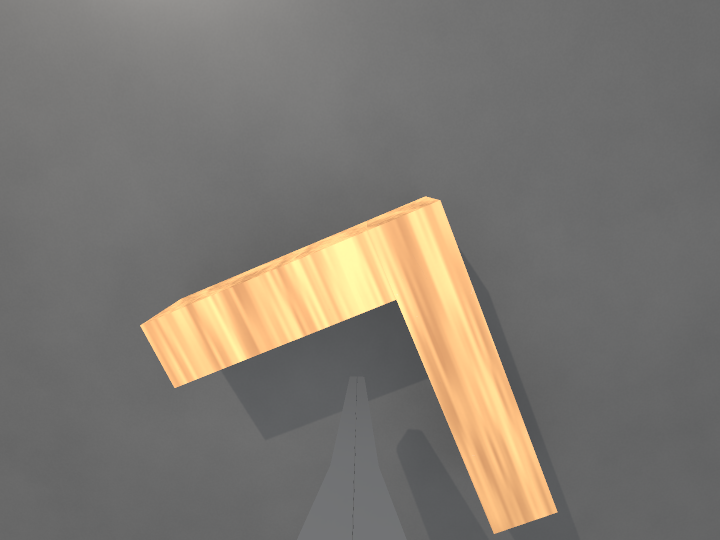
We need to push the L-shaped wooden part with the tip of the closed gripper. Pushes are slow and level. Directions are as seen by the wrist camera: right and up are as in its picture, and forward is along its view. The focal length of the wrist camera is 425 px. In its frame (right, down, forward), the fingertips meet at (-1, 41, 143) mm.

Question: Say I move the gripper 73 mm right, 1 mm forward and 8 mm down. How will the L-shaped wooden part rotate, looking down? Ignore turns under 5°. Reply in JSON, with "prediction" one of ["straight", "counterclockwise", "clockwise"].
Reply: {"prediction": "counterclockwise"}

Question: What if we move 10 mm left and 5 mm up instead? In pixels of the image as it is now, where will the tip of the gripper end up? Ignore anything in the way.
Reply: (325, 377)

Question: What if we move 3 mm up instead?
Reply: (356, 385)

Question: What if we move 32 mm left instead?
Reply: (260, 393)

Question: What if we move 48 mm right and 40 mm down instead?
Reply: (500, 512)

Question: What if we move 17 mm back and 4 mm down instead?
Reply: (356, 423)

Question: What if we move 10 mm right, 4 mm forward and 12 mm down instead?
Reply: (385, 426)
